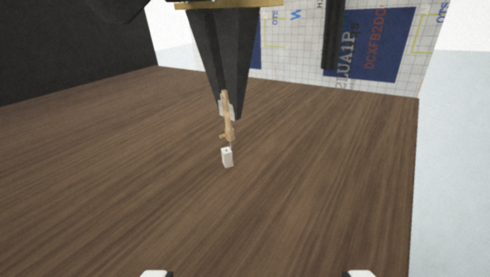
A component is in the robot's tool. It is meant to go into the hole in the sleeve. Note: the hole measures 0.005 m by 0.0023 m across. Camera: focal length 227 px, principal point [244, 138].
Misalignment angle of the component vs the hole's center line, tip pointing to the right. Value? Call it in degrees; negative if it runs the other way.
0
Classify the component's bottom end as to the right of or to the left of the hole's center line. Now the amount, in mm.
5.8 mm right
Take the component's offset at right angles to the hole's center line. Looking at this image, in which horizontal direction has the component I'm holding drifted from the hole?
To the right.
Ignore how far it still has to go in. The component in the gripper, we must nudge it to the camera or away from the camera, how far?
Away from the camera, 3.3 mm.
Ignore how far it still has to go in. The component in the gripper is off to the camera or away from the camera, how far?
To the camera, 3.3 mm.
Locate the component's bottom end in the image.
[231, 148]
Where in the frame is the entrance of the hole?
[226, 150]
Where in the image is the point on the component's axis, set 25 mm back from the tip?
[229, 127]
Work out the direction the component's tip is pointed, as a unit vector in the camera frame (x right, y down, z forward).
[0.07, 0.87, 0.49]
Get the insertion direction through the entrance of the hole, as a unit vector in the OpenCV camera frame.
[0.06, 0.86, 0.51]
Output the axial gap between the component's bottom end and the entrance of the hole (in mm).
4.0
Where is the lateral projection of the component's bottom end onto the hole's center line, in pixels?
[225, 147]
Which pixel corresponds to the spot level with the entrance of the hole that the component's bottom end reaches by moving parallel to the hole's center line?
[231, 151]
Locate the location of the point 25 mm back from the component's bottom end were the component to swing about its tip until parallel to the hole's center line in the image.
[229, 127]
